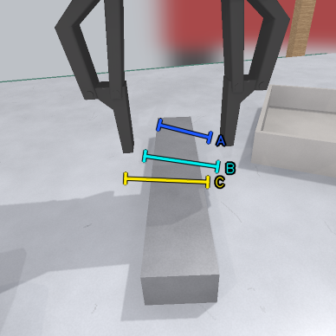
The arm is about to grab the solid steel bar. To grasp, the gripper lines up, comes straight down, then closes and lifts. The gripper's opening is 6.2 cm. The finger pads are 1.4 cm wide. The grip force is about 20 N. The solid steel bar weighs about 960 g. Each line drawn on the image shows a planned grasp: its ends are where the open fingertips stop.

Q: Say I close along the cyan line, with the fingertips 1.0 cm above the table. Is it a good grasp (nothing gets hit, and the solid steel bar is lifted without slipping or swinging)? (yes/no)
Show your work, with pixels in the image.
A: Open fingertips: (144, 156) and (217, 166)
Way in: clear.
The fingers overlap it by 1.1 cm from their tips.
Width at the pads: 3.9 cm
Once gripped, the pads press on it about 15° from head-on.
Weight: about 960 g
Center of mass: (176, 175), 2.2 cm horizontally from the middle of where it's gripped
That's more twist than the pads can resist.
Answer: no
